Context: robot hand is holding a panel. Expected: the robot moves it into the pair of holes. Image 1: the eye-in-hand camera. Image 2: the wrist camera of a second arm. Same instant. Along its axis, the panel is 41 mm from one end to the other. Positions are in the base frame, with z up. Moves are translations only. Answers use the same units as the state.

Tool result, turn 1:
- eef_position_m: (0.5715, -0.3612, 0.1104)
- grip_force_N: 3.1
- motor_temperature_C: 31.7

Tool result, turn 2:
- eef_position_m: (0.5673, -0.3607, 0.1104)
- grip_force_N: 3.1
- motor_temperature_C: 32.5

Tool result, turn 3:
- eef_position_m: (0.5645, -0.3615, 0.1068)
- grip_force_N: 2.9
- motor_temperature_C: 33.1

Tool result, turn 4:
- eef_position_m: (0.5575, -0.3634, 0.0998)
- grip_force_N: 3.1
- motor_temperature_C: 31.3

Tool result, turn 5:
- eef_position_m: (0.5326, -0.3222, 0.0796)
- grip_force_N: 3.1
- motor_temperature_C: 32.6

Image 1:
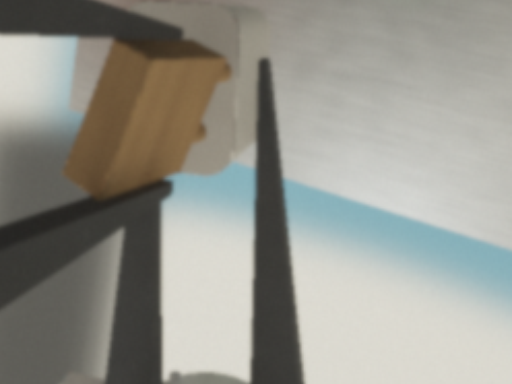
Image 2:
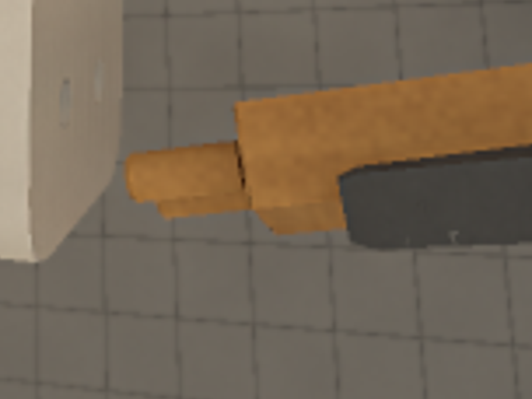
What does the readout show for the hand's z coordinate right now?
0.0796 m
